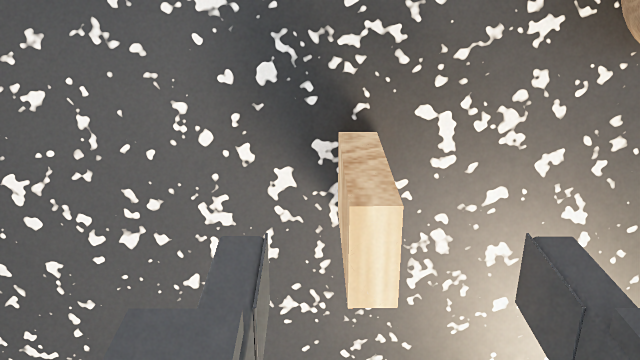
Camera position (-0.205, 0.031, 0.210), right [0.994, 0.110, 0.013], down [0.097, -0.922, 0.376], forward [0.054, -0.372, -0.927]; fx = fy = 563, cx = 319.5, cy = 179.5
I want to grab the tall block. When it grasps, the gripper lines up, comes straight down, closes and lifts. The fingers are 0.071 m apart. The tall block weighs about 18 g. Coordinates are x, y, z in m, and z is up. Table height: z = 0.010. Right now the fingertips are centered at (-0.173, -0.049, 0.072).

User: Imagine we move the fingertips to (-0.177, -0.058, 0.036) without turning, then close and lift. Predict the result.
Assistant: It's held firmly, and lifts cleanly.

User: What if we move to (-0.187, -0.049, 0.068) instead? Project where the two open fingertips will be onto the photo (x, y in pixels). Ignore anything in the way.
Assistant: (220, 256) and (467, 256)

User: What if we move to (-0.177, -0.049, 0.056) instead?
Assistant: (258, 239) and (488, 240)

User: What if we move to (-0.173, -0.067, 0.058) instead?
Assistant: (267, 294) and (490, 294)

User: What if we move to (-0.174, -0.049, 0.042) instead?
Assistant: (273, 221) and (487, 221)

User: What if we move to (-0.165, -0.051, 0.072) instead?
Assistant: (296, 277) and (545, 277)

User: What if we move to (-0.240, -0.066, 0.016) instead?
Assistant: (100, 213) and (287, 214)
